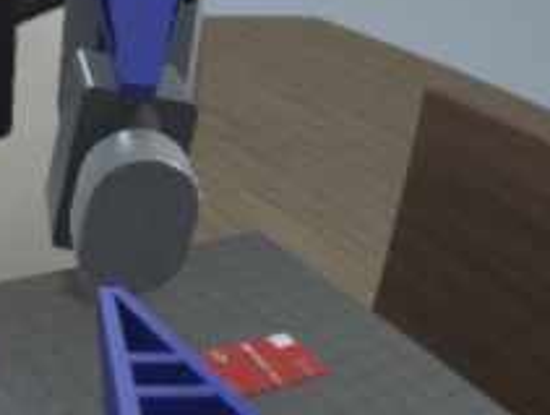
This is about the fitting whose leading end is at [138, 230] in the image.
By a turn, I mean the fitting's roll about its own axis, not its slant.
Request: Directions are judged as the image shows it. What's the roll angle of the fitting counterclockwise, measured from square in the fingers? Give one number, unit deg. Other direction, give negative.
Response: -6.6
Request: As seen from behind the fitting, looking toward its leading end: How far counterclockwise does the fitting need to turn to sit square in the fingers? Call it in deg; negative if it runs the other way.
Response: -6.6
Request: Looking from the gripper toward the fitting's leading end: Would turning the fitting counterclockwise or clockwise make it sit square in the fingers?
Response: Clockwise
